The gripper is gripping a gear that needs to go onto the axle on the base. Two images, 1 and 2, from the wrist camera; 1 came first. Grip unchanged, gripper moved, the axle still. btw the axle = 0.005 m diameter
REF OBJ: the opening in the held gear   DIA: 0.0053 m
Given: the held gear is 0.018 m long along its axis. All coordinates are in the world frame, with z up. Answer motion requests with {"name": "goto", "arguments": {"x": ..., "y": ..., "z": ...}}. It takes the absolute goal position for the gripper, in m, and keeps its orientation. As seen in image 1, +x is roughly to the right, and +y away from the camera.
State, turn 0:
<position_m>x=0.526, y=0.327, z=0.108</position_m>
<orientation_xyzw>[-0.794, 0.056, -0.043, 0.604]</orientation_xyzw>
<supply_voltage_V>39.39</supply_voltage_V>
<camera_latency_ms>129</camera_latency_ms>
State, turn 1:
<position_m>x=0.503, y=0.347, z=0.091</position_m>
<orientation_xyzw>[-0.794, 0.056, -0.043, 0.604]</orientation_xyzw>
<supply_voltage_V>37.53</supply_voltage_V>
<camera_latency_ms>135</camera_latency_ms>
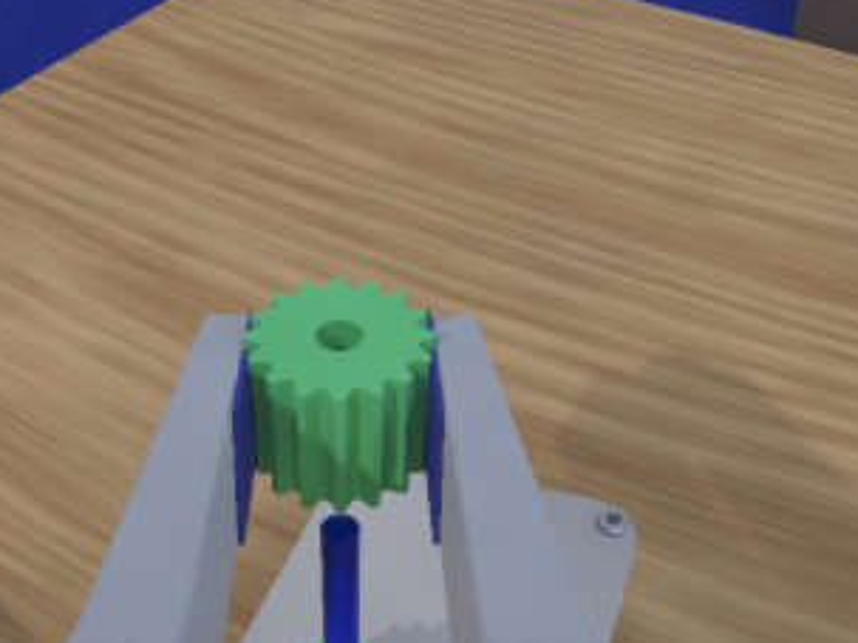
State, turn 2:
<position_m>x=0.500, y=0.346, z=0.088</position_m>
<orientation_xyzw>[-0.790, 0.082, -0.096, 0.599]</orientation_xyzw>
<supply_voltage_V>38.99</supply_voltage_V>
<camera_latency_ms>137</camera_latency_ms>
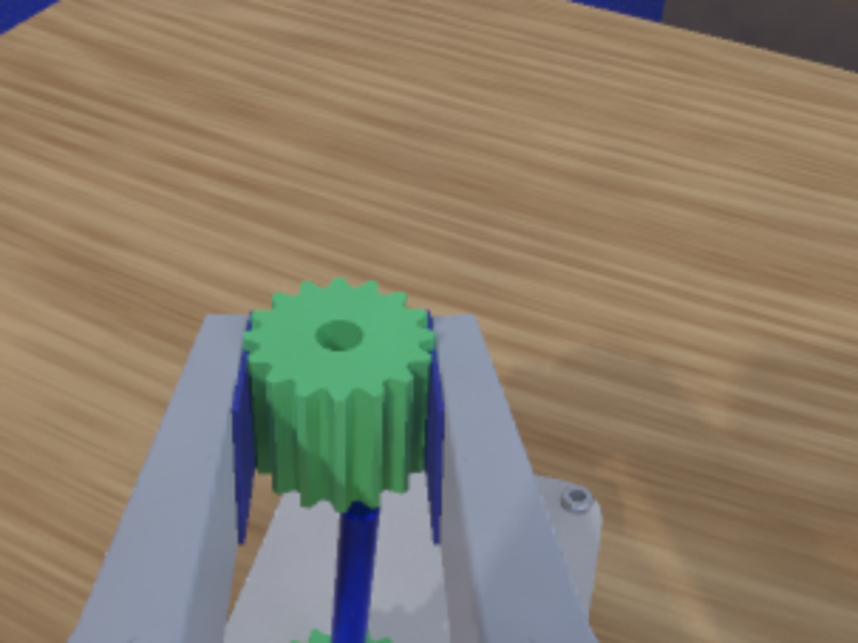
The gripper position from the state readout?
x=0.500, y=0.346, z=0.088
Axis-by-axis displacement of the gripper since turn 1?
x=-0.003, y=-0.001, z=-0.003
